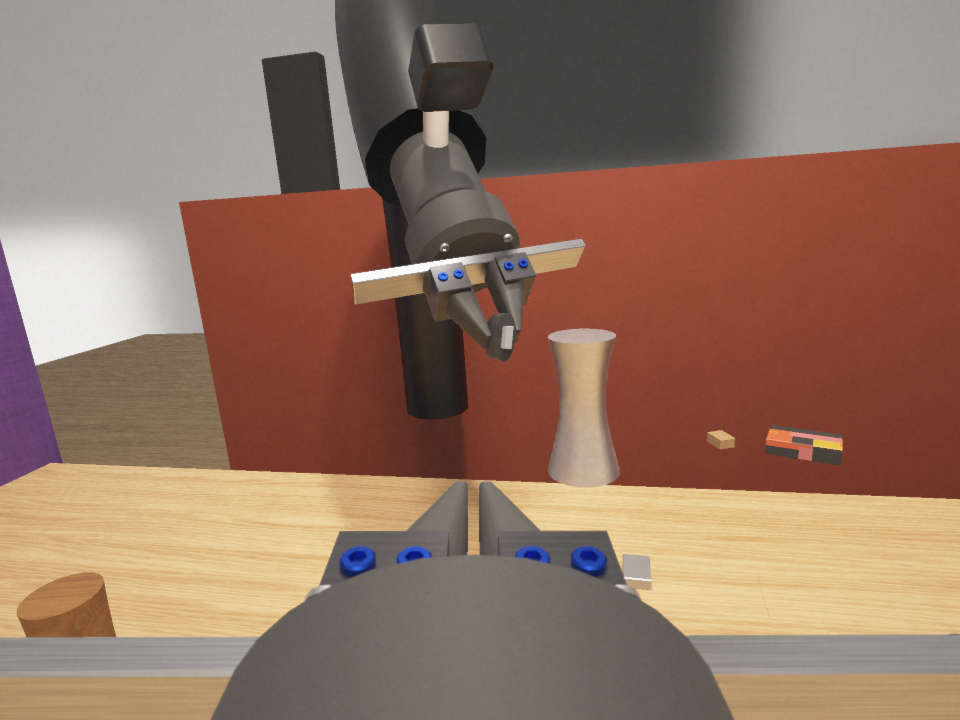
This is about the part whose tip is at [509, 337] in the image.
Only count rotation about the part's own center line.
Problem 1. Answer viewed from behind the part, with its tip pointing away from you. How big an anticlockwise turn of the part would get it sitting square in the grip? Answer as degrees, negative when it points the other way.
-16
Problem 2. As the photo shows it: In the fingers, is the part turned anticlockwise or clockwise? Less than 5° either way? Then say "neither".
Clockwise
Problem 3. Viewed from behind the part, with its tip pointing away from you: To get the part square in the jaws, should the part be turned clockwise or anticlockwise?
Clockwise
